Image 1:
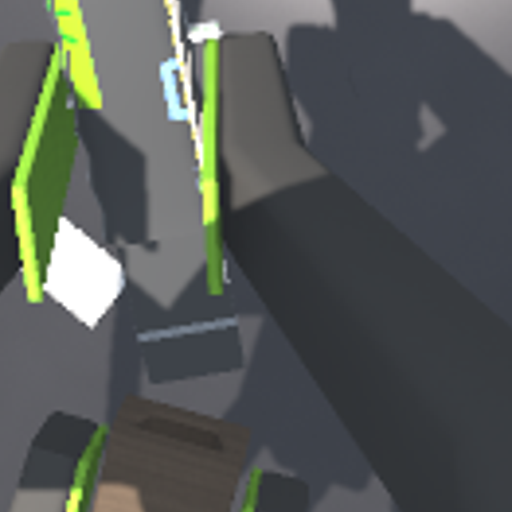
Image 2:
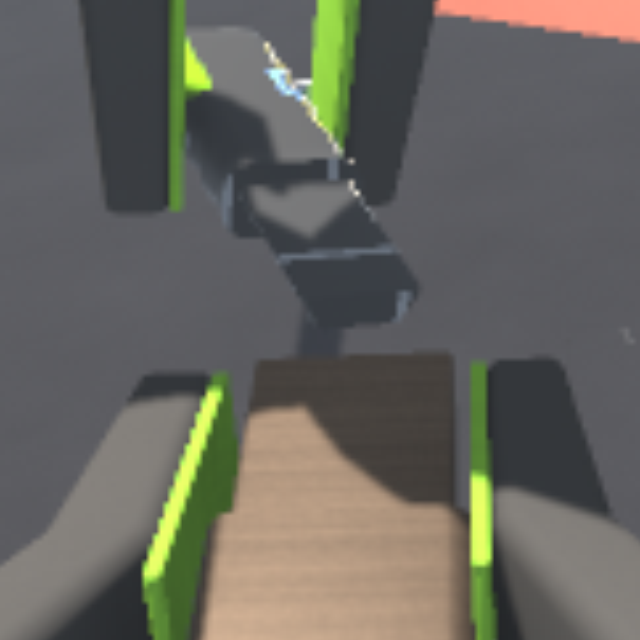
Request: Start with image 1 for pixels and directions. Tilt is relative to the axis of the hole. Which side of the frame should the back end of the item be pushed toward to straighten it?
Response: Right
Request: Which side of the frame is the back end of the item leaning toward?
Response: Left
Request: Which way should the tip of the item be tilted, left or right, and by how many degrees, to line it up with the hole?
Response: Left, 22 degrees
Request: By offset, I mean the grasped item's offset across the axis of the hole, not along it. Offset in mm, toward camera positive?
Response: 2.4 mm
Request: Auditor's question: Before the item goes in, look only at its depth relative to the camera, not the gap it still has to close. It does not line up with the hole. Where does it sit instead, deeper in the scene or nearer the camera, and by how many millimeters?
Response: Nearer the camera, 2.4 mm
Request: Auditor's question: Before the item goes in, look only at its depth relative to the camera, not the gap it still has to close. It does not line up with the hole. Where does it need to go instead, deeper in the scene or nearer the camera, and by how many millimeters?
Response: Deeper in the scene, 2.4 mm
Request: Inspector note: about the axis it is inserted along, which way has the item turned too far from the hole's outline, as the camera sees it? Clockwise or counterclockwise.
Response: counterclockwise
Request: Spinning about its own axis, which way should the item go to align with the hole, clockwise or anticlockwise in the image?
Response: It should go clockwise.
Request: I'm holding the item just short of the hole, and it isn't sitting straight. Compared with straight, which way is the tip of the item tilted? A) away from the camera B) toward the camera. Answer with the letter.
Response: A
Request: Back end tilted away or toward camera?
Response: toward
